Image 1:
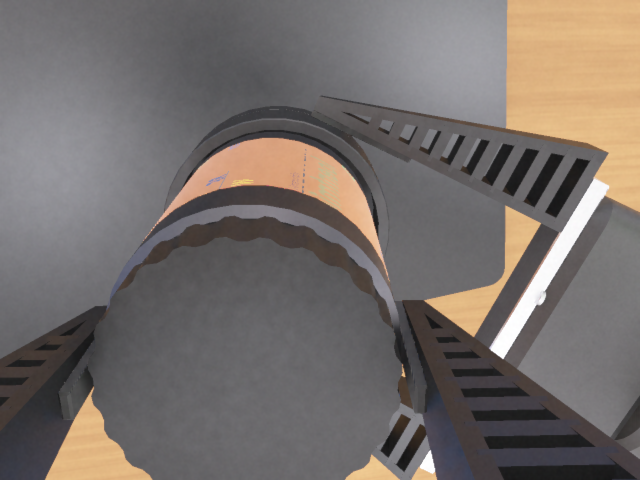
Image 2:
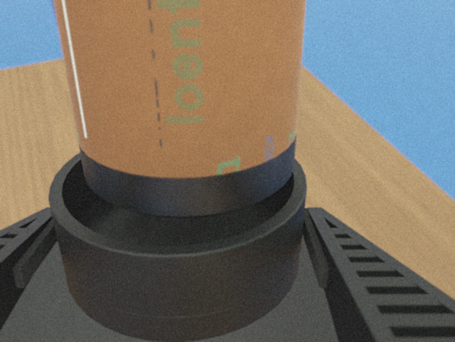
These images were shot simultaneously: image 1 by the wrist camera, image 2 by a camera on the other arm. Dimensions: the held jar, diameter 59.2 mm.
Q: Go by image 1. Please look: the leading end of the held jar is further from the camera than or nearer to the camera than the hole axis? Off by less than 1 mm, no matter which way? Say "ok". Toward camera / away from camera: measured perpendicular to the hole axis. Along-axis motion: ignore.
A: Nearer

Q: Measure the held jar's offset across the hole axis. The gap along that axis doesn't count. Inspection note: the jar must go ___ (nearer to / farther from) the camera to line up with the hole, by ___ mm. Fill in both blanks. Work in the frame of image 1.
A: Farther from, 3 mm

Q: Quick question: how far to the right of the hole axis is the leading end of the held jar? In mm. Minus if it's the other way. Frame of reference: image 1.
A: -1
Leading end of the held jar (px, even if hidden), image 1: [275, 224]
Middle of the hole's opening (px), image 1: [276, 232]
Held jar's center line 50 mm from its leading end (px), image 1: [264, 287]
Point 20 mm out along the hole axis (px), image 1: [273, 253]
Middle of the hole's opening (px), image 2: [180, 174]
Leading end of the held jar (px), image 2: [190, 164]
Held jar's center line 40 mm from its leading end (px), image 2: [183, 21]
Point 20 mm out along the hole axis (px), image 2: [176, 109]
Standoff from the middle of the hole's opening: 2 mm
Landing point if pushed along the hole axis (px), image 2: [191, 171]
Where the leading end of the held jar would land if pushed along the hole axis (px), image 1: [276, 222]

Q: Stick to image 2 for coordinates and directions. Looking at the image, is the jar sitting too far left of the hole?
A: No

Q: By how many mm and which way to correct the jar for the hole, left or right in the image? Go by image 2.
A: 3 mm left
